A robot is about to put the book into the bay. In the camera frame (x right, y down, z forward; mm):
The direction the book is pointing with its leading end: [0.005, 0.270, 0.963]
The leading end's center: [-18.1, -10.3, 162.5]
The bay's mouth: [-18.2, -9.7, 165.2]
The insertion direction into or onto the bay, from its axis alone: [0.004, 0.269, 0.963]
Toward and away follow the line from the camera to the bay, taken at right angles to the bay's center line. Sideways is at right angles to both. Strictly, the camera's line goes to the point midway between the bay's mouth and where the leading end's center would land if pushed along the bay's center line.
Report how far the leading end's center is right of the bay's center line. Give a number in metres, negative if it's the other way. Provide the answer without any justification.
0.0000
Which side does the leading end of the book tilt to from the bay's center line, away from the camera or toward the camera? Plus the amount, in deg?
0°
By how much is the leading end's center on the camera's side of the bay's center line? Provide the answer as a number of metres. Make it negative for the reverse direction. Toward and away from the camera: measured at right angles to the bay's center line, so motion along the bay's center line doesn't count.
+0.0002
